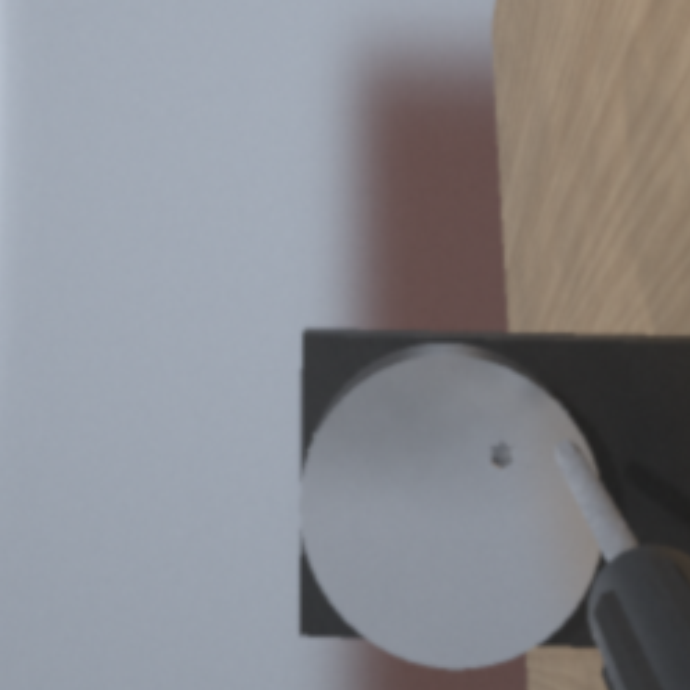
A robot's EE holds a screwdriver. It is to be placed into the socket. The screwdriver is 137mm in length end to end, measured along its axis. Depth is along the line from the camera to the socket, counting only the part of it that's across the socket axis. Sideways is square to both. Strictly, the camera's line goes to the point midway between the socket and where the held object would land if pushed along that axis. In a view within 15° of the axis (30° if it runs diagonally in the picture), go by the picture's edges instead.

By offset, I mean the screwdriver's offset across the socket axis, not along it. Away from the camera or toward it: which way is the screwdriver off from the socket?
toward
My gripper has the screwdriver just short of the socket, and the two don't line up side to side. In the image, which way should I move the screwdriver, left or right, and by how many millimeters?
Left, 13.8 mm
